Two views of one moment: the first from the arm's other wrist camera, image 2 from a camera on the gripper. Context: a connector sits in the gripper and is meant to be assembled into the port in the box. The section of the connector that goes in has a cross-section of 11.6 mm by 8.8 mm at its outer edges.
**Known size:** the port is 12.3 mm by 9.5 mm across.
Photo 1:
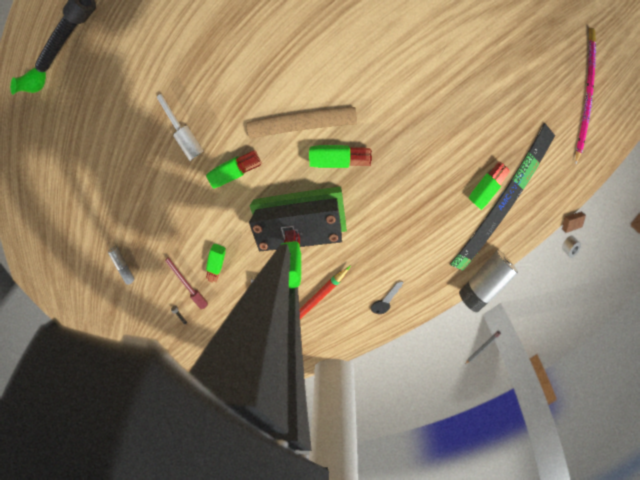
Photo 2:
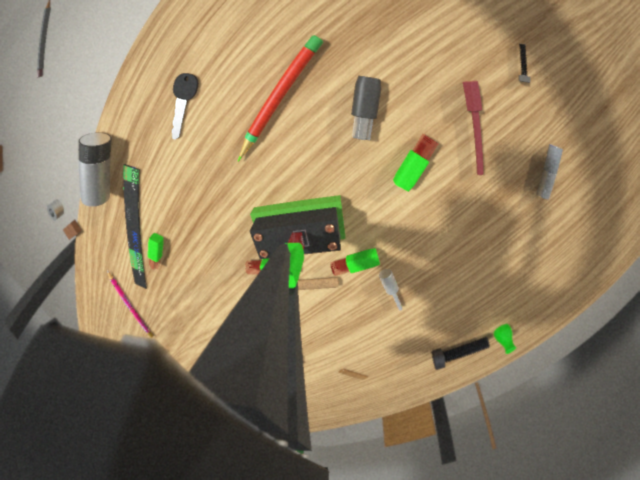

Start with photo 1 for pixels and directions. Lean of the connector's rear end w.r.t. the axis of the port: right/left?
Right
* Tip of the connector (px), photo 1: (291, 236)
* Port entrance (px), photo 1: (289, 234)
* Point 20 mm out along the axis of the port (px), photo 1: (285, 252)
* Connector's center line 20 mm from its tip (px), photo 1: (290, 255)
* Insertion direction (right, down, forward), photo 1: [0.02, -0.57, 0.82]
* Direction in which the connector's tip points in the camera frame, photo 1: [-0.07, -0.59, 0.80]
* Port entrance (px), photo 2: (301, 238)
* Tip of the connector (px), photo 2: (298, 239)
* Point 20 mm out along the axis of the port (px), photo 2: (298, 256)
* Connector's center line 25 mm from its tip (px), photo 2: (290, 261)
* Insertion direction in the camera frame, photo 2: [0.02, -0.57, 0.82]
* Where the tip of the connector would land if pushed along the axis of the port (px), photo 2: (298, 237)
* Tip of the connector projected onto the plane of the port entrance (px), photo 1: (291, 235)
